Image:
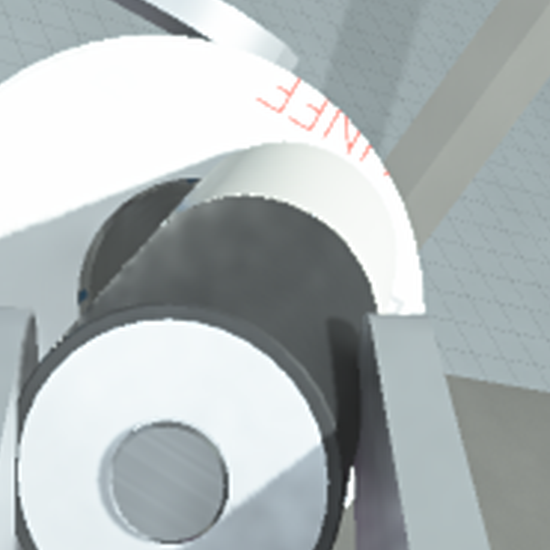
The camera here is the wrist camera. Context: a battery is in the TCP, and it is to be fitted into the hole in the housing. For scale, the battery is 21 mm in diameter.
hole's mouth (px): [195, 296]
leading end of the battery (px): [287, 250]
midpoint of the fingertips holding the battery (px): [197, 393]
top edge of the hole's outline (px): [195, 178]
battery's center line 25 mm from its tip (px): [257, 309]
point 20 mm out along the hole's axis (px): [196, 305]
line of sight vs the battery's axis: 13°
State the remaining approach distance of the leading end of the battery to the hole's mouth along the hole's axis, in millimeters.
Hard to tell when looking along the axis: about 0 to 11 mm. A side view would settle it.
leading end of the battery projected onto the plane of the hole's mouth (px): [285, 249]
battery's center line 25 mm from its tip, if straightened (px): [302, 253]
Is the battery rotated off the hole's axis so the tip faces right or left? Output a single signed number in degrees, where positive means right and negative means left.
+9
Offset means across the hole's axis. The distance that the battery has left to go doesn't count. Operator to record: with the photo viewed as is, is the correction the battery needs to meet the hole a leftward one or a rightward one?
Leftward
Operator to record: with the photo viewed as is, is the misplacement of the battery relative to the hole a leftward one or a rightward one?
Rightward
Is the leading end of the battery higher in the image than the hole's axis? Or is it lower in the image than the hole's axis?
higher
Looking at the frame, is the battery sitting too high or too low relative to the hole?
Too high
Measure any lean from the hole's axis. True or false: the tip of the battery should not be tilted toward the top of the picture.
True
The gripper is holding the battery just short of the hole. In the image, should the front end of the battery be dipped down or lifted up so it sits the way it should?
down
